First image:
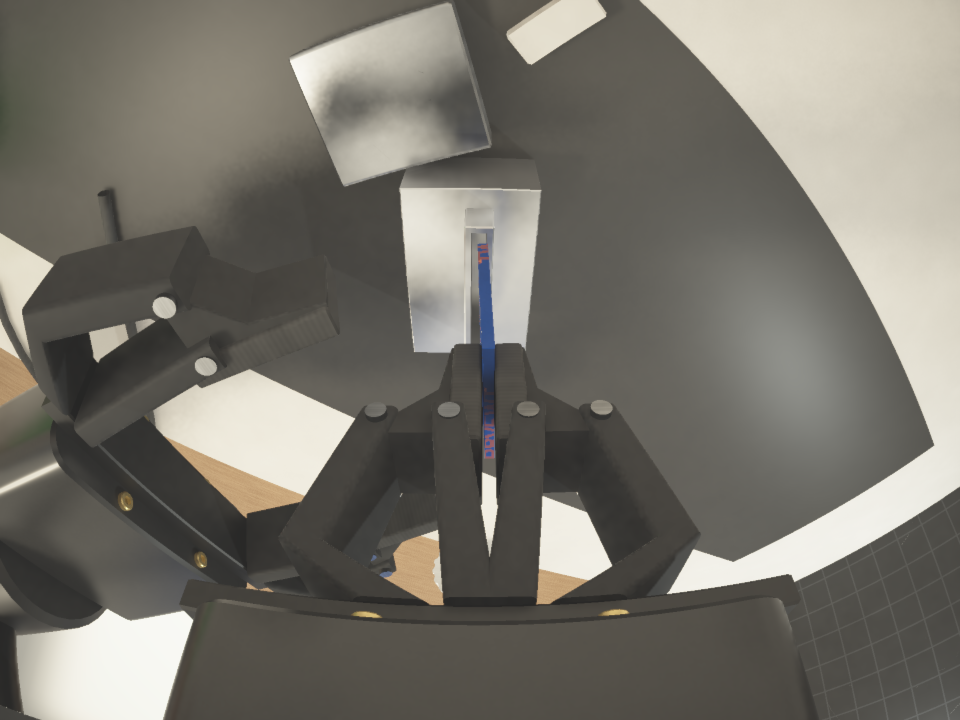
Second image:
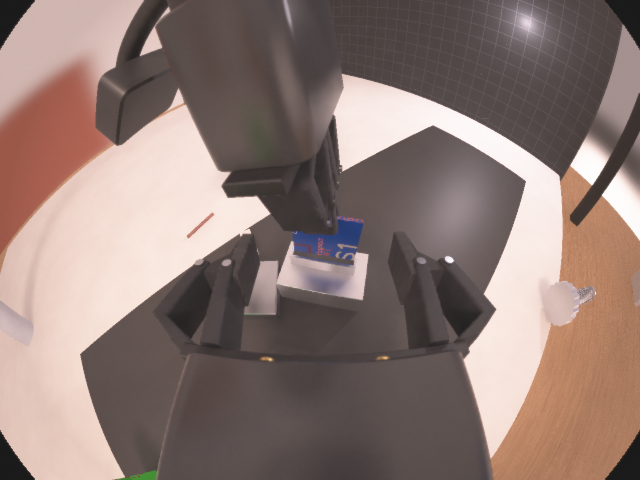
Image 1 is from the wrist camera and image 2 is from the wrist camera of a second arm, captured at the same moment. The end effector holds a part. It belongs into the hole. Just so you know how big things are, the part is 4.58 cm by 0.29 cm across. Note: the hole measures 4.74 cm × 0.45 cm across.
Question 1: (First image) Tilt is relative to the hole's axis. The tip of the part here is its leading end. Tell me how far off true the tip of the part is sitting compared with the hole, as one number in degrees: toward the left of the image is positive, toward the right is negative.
2.1°
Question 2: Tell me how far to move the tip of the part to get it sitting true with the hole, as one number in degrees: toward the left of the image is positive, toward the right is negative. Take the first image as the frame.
-2.1°
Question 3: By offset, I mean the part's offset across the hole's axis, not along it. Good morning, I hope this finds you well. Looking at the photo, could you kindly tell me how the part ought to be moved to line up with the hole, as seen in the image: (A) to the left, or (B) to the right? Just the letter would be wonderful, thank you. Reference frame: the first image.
A
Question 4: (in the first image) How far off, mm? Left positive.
-1.9 mm
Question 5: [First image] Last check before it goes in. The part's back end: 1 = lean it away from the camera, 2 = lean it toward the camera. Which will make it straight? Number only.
2
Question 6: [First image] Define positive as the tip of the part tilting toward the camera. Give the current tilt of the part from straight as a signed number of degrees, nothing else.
2.5
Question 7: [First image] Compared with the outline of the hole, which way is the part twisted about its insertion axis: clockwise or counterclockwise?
It's twisted counterclockwise.
